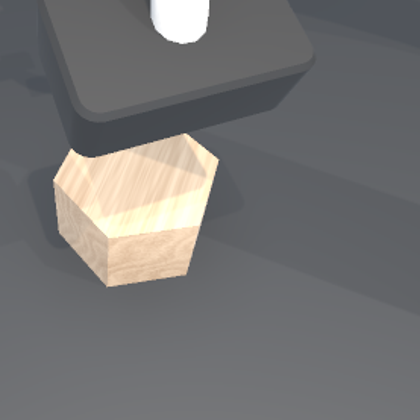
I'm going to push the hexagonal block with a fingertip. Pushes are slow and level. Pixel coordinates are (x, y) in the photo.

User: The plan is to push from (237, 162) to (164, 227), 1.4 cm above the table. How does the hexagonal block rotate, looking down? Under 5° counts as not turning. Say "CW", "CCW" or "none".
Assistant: CW
